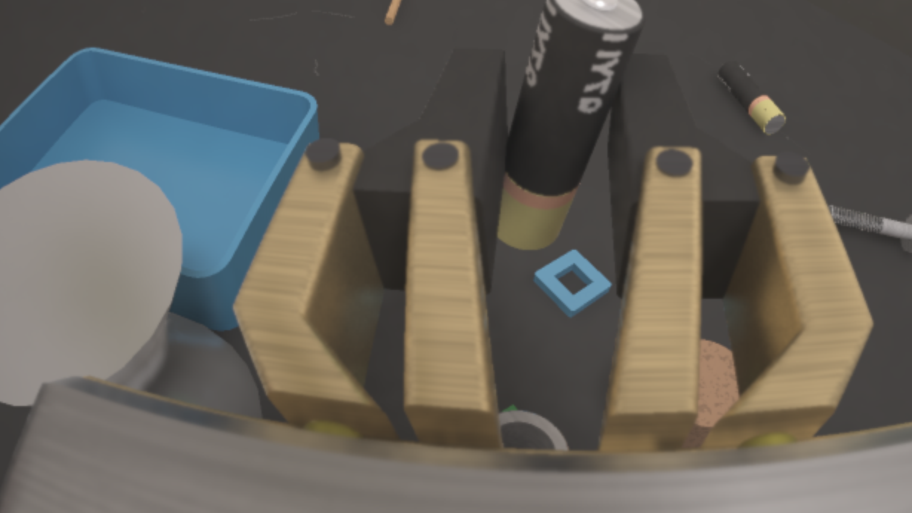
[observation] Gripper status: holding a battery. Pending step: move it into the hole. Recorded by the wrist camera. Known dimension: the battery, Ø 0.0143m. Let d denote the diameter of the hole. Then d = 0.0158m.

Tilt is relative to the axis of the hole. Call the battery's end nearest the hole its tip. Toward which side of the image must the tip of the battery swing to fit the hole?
Right
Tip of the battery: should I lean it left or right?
Right.
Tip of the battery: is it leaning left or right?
Left.
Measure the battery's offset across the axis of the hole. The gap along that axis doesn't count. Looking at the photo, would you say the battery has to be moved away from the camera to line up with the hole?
No
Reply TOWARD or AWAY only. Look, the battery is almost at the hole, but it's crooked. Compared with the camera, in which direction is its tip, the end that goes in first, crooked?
AWAY
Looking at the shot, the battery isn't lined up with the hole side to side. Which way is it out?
Left
